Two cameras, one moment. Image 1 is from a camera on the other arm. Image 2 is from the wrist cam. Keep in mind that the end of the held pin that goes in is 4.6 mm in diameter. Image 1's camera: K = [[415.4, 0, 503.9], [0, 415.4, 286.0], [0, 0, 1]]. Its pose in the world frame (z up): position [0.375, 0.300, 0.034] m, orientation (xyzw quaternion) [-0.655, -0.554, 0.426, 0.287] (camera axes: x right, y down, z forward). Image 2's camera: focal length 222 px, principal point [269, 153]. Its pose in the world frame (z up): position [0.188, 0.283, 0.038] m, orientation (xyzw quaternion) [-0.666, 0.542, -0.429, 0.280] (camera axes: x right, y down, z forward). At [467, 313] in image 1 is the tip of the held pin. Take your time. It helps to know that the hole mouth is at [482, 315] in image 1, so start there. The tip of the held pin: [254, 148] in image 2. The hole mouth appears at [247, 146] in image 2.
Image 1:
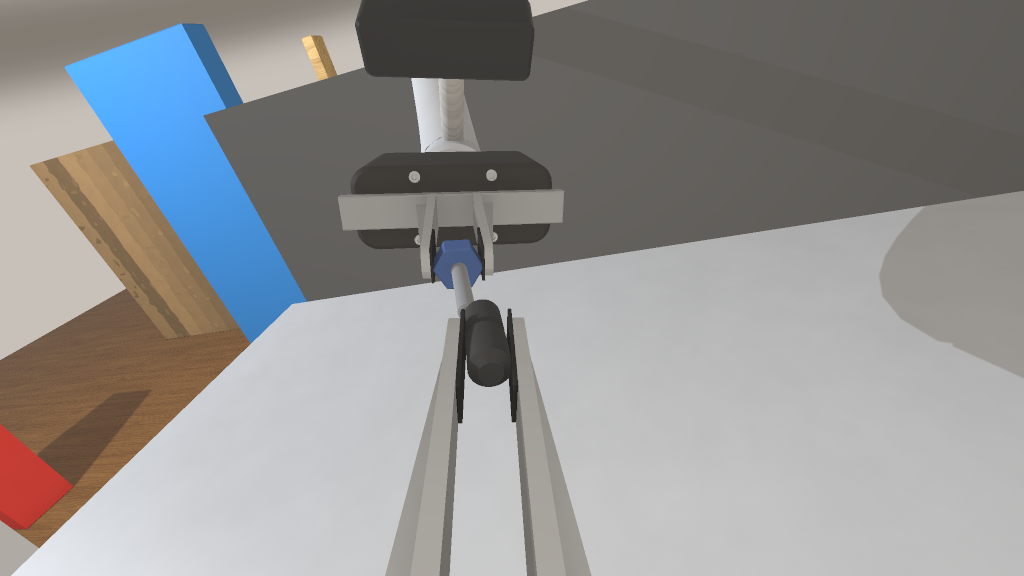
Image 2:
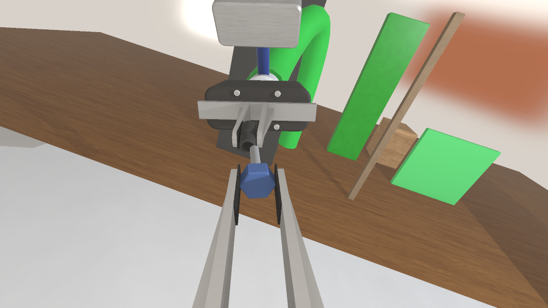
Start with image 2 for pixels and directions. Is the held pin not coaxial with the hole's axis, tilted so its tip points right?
no

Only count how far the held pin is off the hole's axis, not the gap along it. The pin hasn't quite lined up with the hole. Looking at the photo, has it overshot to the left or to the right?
It has overshot to the right.

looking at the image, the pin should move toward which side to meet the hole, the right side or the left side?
the left side

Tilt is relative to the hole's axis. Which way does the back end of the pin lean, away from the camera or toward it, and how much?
Toward the camera, 5 degrees.
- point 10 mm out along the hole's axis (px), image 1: [479, 297]
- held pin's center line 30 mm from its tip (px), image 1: [457, 261]
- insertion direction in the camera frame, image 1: [0.12, 0.39, -0.91]
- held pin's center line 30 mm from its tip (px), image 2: [257, 183]
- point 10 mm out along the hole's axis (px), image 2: [246, 157]
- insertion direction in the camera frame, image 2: [-0.05, -0.57, 0.82]
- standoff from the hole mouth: 1.8 mm
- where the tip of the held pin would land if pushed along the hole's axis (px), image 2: [254, 146]
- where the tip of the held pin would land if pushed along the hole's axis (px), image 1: [467, 316]
